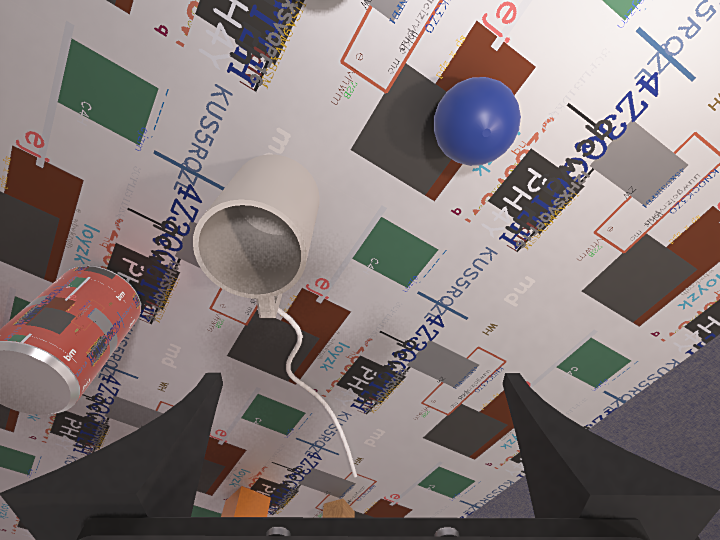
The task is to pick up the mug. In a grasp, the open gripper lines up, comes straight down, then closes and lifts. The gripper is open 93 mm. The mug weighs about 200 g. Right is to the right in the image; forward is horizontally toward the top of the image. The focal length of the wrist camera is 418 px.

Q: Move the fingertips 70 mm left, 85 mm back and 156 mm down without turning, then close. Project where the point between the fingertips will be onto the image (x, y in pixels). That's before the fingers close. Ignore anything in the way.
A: (270, 304)

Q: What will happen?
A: It's held firmly, and lifts cleanly.
